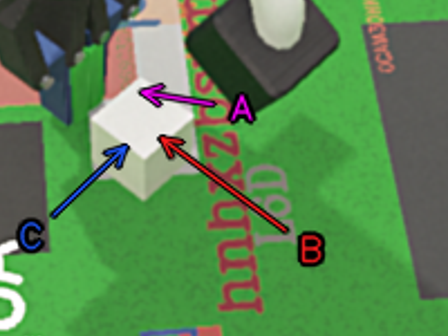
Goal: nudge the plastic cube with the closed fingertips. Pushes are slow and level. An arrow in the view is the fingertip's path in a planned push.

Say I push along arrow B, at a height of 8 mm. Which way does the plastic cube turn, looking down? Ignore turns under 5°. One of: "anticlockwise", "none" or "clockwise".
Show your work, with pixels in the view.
The push goes from [285, 230] to [162, 138].
In the view, it goes mostly left.
The center of mass is at [142, 139]. Projected to the push's height, it's at [142, 145].
The push's line passes above the center of mass.
Pushing left, above the center of mass, turns it counterclockwise.
Answer: anticlockwise
